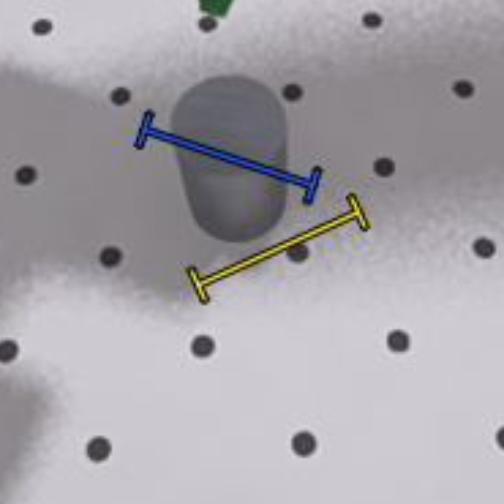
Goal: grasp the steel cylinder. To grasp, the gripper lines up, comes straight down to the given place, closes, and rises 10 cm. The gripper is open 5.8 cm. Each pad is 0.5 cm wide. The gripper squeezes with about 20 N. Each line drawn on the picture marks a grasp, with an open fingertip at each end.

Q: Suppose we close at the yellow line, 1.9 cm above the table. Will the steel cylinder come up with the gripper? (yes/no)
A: no
